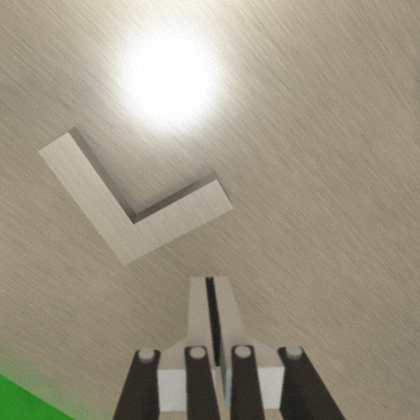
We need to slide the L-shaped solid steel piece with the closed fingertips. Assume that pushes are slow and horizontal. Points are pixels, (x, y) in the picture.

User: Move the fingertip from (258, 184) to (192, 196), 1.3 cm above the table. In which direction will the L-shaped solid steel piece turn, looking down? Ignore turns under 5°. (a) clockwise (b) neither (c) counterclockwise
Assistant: b
